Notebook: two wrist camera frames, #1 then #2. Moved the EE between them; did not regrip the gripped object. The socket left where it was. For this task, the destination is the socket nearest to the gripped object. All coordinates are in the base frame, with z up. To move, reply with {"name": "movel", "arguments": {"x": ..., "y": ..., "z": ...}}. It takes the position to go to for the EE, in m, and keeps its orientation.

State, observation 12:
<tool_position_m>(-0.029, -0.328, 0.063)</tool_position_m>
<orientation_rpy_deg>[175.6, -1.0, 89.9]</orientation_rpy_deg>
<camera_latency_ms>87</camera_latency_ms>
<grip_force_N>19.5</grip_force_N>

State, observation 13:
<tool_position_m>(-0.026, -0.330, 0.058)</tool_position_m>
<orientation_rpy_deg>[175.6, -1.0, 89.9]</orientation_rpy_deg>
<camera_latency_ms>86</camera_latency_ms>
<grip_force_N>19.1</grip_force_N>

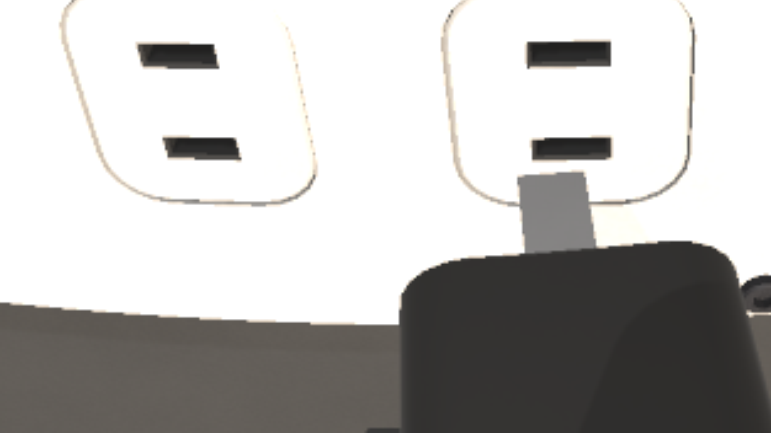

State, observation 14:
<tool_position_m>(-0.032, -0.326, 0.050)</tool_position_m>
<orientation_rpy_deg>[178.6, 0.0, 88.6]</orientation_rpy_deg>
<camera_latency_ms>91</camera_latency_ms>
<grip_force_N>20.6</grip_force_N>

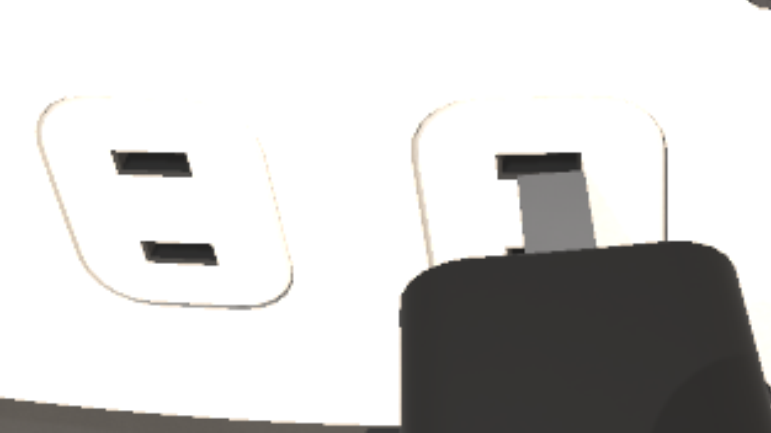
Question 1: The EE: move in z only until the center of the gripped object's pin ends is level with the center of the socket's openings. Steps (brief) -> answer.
Now at (-0.032, -0.326, 0.050)
Move by (0.000, 0.000, -0.001)
x: -0.032 + 0.000 = -0.032
y: -0.326 + 0.000 = -0.326
z: 0.050 - 0.001 = 0.049
Final answer: {"name": "movel", "arguments": {"x": -0.032, "y": -0.326, "z": 0.049}}
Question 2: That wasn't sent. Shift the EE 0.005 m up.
{"name": "movel", "arguments": {"x": -0.032, "y": -0.326, "z": 0.055}}
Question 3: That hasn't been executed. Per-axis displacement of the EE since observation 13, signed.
(-0.006, 0.004, -0.008)
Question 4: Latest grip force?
20.6 N
